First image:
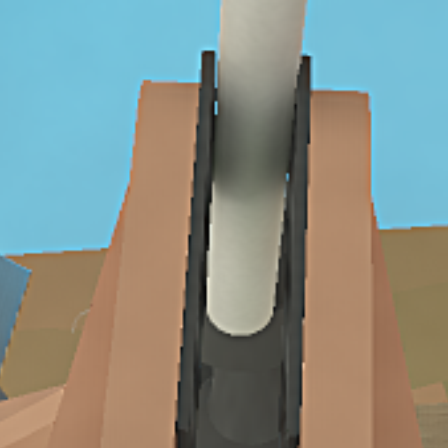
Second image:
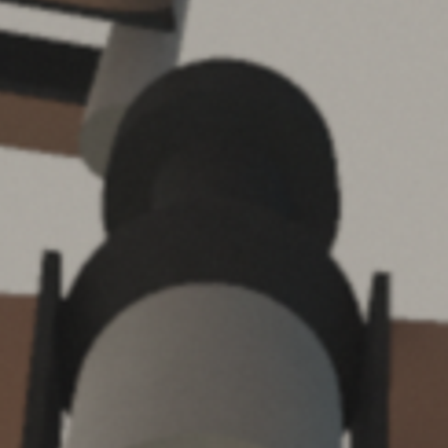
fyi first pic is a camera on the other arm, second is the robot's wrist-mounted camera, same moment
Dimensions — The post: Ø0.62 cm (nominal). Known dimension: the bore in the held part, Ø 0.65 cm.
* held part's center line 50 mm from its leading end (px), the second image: [208, 410]
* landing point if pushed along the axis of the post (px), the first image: [243, 235]
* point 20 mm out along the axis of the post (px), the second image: [97, 240]
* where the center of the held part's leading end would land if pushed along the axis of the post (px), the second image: [223, 165]
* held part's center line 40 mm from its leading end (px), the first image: [253, 436]
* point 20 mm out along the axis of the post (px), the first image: [231, 410]
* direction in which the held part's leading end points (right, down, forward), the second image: [-0.01, -0.35, 0.94]
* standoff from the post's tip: 0.7 mm

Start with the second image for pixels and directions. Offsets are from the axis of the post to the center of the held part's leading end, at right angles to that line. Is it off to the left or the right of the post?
right

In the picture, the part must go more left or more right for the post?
More left

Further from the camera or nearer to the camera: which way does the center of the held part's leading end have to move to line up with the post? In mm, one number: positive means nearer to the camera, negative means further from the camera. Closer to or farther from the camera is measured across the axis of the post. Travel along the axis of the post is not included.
0.2

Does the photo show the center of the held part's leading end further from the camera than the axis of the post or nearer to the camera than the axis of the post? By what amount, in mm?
further, 0.2 mm
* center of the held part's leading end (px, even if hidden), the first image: [243, 239]
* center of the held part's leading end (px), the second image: [223, 168]
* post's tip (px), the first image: [239, 305]

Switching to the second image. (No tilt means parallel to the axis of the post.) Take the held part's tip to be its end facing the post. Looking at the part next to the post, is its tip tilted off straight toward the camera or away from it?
Its tip is tilted off away from the camera.

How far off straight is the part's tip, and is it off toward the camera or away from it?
4°, away from the camera
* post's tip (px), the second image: [120, 144]
